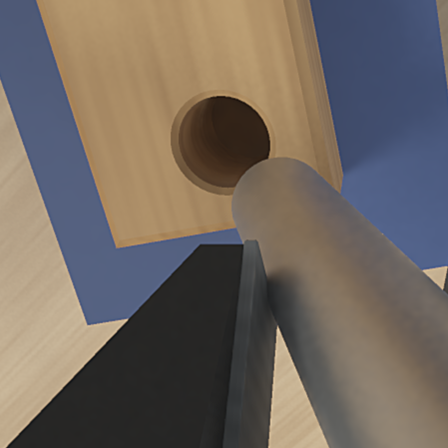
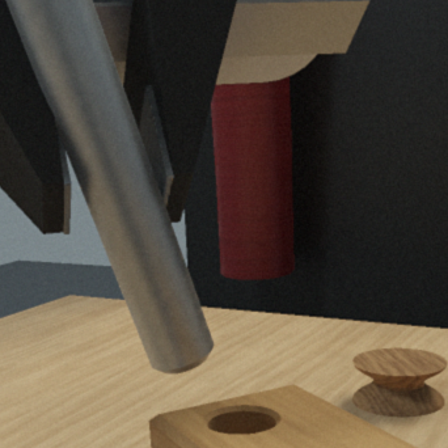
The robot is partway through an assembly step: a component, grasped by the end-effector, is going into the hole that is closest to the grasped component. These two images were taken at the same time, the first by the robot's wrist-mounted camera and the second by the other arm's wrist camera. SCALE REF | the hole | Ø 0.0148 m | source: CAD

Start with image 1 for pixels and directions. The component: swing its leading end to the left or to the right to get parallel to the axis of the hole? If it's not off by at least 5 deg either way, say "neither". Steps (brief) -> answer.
Leading end at (279, 202)
50 mm back along its center line: (381, 349)
If it were straight, that would be at (205, 363)
The difference has a component of 173.6 px to the right
At about 12.22 px/mm, that's 173.6 / 12.22 = 14.2 mm
Its tail end leans asin(14.2 / 50) = 16° that way, so its leading end points to the left
=> right
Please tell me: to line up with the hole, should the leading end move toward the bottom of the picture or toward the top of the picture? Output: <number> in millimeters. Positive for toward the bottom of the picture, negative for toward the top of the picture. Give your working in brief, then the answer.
Leading end at (279, 202), hole at (223, 144)
Gap along the axis ≈ 12.2 mm
Pushed straight in, it lands at (287, 183)
Its miss has a component of 39.5 px toward the bottom of the picture
Scale that way ≈ 6.16 px/mm
Offset = 39.5 / 6.16 = 6.4 mm
=> -6.4
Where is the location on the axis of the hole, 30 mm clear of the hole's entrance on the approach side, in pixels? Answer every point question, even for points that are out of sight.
(175, 189)
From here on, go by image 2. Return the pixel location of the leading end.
(185, 362)
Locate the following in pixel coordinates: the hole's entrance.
(241, 419)
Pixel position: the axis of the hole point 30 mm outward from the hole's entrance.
(236, 280)
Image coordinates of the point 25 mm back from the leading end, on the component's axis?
(144, 253)
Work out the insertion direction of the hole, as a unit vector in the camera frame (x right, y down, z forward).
[0.05, 0.94, 0.34]
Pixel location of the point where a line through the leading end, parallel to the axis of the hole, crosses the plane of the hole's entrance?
(188, 415)
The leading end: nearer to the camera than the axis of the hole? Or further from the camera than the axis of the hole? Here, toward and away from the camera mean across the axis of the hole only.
further
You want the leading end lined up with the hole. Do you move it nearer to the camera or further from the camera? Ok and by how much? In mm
3.4 mm nearer
